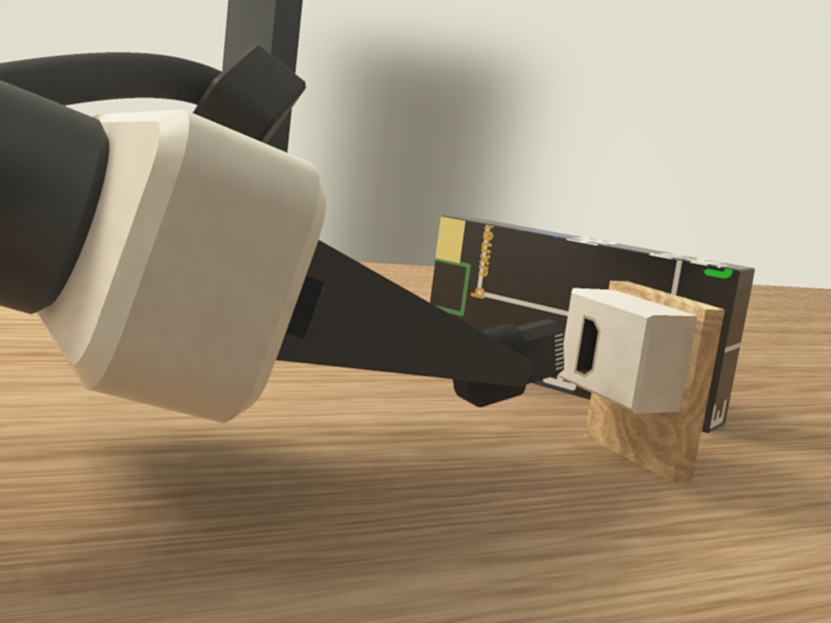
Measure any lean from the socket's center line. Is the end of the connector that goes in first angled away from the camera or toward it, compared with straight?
away
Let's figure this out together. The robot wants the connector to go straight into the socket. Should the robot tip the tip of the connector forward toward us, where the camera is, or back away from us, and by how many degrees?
Forward toward us, 4 degrees.
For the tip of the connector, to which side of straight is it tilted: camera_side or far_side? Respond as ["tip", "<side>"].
["tip", "far_side"]
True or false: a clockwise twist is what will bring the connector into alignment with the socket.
True
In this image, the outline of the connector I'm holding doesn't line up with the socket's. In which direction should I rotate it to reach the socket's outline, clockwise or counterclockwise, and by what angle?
Clockwise, 3°.
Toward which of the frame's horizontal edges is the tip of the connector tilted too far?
Toward the top edge
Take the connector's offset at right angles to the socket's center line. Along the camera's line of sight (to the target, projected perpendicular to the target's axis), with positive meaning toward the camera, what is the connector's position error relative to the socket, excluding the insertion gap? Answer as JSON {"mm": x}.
{"mm": 2}
